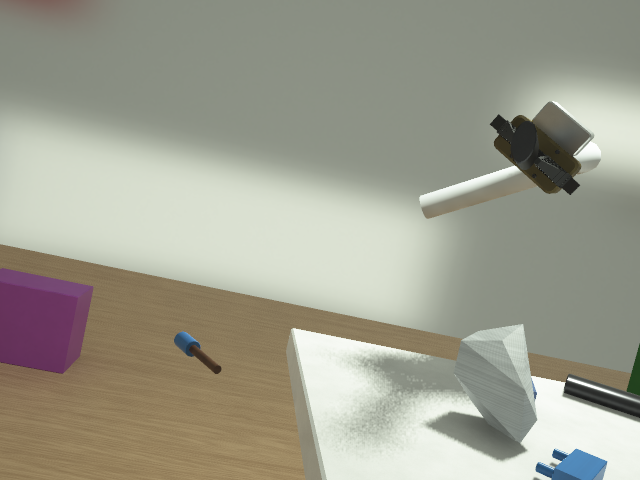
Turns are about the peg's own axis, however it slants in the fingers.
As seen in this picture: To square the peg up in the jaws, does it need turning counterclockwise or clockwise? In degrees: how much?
31 degrees clockwise

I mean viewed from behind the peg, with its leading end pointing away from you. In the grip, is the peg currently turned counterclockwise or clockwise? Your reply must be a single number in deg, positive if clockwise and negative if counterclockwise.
31

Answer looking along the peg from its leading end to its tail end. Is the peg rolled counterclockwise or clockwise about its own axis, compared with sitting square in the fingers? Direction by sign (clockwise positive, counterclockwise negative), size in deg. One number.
-31
